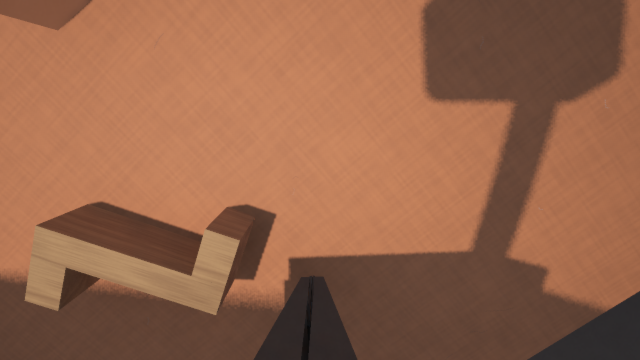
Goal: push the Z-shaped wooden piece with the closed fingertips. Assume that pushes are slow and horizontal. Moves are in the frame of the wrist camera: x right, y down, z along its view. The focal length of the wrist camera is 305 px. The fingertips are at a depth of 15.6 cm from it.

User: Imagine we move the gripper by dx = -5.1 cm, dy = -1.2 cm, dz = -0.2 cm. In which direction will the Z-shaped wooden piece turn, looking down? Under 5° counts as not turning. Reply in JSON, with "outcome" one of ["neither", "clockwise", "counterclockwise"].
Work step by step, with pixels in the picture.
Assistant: The push goes from [313, 285] to [212, 263].
In the picture, it goes mostly left.
The center of mass is at [147, 255]. Projected to the push's height, it's at [155, 249].
The push's line passes through the center of mass.
Pushing left, through the center of mass, slides it with almost no turn.
Answer: {"outcome": "neither"}
